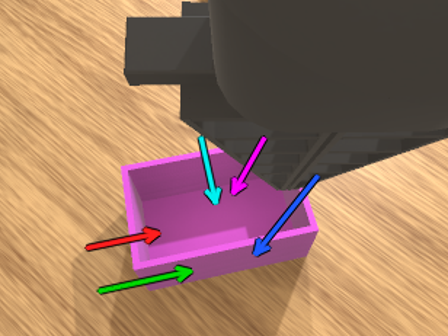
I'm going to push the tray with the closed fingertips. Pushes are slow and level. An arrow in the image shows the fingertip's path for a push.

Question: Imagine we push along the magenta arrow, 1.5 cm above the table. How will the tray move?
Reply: It slides, and turns clockwise by about 10° (seen from above).
